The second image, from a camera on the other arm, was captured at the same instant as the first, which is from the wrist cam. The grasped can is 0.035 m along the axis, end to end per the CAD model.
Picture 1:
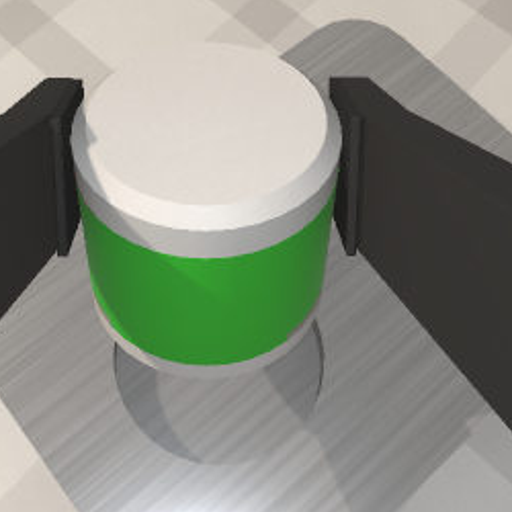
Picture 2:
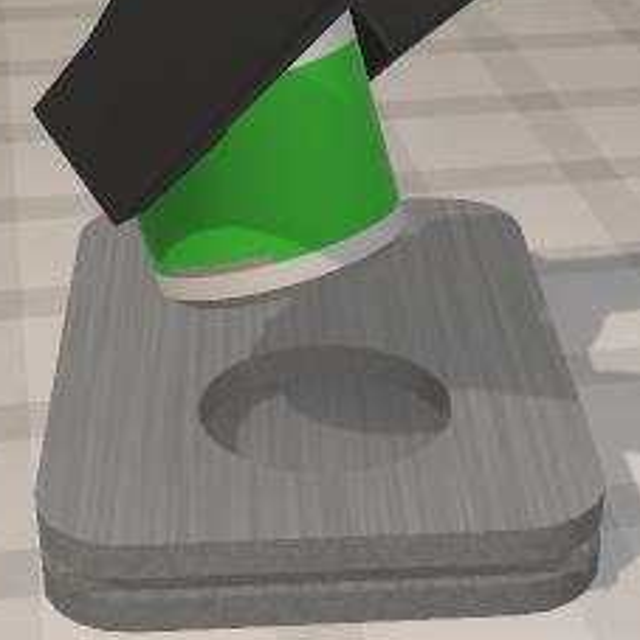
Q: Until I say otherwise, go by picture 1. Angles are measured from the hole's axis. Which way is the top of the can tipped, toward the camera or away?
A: away
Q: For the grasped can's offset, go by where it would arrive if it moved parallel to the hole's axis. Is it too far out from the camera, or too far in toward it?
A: Too far out from the camera, 4.4 mm.
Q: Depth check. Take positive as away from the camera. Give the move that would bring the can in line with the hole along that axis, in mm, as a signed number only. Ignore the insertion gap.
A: -4.4
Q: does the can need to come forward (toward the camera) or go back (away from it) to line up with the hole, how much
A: forward, 4.4 mm
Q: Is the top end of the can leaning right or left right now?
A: Left
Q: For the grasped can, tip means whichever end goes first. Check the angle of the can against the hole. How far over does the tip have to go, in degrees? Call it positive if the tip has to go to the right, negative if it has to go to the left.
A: -2°
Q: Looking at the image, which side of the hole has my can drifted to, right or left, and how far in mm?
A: Left, 2.7 mm
